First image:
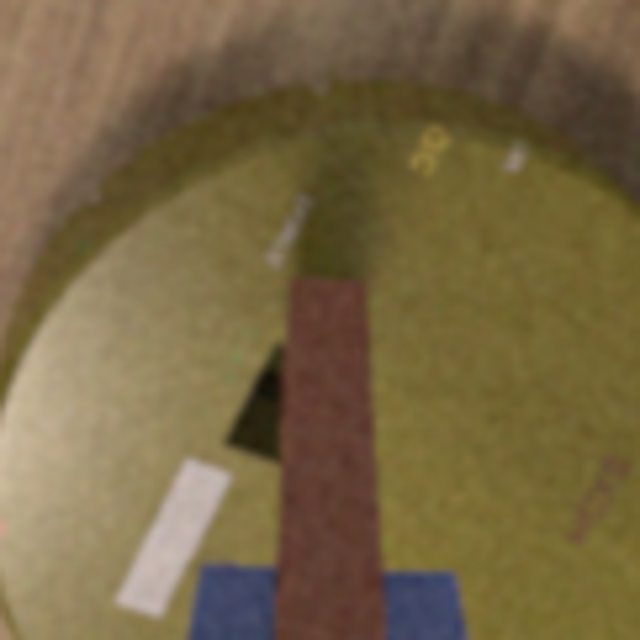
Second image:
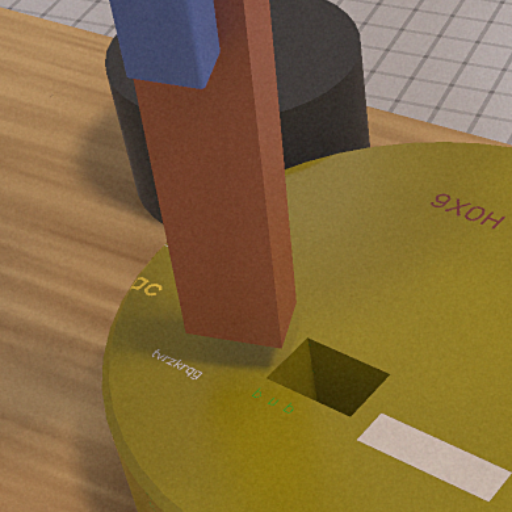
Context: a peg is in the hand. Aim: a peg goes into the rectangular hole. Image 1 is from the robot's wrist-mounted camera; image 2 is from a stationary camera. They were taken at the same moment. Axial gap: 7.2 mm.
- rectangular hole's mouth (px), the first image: (285, 407)
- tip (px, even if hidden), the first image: (324, 331)
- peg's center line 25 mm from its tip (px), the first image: (324, 436)
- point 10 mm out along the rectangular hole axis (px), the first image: (293, 441)
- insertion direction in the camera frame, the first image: [-0.18, -0.34, 0.93]
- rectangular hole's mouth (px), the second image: (328, 376)
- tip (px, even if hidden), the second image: (242, 319)
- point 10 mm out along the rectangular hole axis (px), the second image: (321, 330)
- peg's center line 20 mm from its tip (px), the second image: (229, 230)
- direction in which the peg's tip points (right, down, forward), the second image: [-0.06, 0.55, 0.83]
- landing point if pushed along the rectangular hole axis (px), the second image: (248, 352)
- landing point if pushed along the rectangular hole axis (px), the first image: (317, 309)

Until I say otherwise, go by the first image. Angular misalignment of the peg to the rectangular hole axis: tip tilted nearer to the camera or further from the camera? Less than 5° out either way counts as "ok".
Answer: ok

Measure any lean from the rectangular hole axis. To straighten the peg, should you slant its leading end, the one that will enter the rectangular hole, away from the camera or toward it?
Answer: away

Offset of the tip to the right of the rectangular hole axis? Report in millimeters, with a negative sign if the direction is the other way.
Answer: 7.5

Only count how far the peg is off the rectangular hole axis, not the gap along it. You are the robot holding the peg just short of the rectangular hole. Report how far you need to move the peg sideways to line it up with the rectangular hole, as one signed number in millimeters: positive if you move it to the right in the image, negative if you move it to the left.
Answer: -7.5 mm

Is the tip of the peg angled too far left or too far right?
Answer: Too far right

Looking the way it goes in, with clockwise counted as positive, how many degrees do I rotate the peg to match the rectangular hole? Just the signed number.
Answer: +23

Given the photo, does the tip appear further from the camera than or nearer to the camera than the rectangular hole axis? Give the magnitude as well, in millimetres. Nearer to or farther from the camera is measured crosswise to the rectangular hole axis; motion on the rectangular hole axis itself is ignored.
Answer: nearer, 12.5 mm

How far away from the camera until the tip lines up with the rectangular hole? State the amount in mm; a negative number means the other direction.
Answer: 12.5

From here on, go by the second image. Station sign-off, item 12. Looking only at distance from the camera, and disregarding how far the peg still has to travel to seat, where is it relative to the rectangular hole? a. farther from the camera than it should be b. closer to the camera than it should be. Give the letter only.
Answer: a

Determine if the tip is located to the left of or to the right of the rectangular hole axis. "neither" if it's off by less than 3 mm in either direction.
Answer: left

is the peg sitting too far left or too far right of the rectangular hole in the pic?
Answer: too far left
